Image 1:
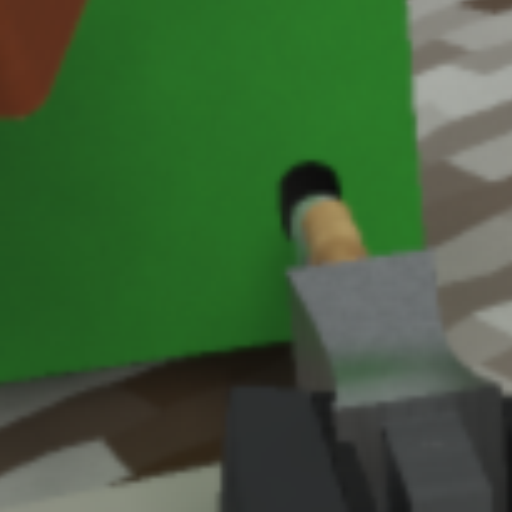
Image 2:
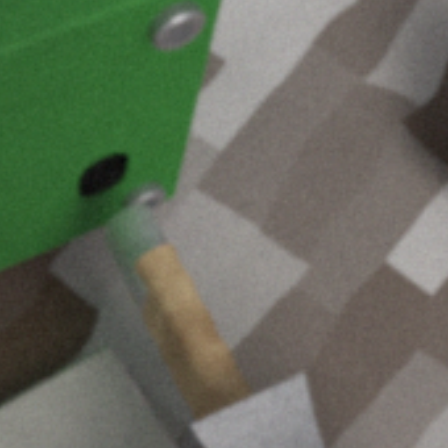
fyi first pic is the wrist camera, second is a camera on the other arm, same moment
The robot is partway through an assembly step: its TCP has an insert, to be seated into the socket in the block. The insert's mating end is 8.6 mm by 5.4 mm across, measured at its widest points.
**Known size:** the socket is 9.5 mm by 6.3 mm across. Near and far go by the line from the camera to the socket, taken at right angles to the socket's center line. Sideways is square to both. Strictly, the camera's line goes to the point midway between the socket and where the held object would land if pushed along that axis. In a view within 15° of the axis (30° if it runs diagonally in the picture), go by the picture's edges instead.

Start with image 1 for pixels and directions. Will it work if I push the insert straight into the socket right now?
Yes. It's lined up and straight, so slide it straight in.
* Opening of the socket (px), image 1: (310, 204)
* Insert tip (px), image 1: (319, 234)
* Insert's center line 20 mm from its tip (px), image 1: (356, 330)
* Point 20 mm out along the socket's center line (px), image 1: (346, 295)
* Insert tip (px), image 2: (125, 223)
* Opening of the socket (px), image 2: (103, 175)
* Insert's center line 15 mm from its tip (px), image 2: (186, 338)
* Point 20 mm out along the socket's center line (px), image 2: (183, 327)
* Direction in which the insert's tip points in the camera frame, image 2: [-0.43, -0.84, 0.33]
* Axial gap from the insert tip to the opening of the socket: 6.2 mm
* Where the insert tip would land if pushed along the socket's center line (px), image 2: (101, 177)
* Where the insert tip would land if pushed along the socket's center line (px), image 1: (308, 207)
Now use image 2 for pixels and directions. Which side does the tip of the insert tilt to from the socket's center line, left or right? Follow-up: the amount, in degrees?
0.0°
